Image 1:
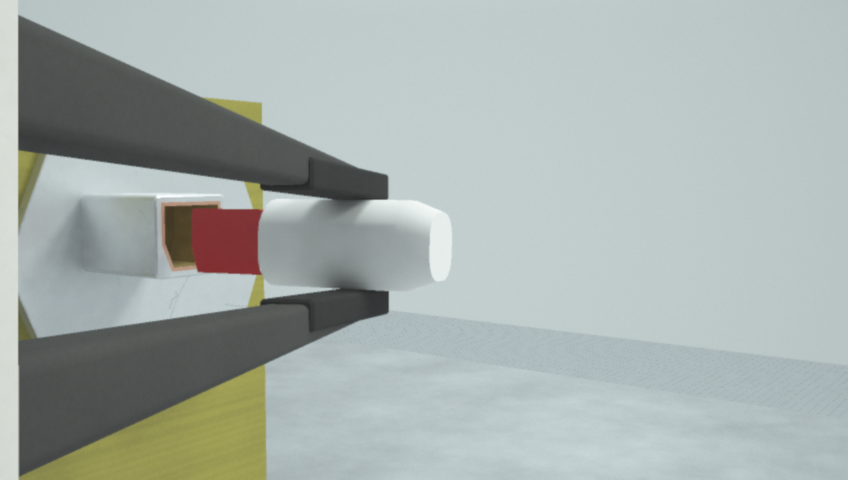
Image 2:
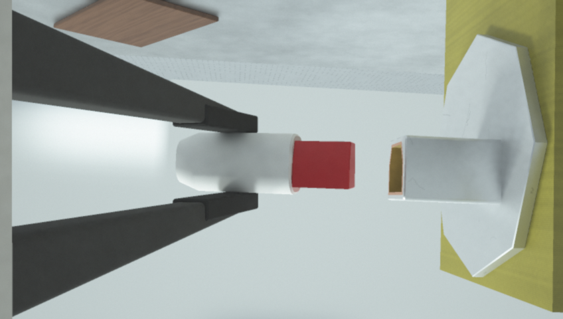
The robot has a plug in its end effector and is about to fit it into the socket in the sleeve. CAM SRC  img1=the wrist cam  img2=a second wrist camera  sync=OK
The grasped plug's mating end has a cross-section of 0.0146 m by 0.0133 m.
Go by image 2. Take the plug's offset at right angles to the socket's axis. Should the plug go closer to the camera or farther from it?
Farther
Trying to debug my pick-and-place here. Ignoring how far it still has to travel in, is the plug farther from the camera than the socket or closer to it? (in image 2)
Closer
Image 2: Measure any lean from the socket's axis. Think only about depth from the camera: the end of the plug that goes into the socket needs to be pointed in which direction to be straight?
Away from the camera
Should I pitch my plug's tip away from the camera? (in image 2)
Yes.
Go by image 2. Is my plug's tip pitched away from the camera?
No.
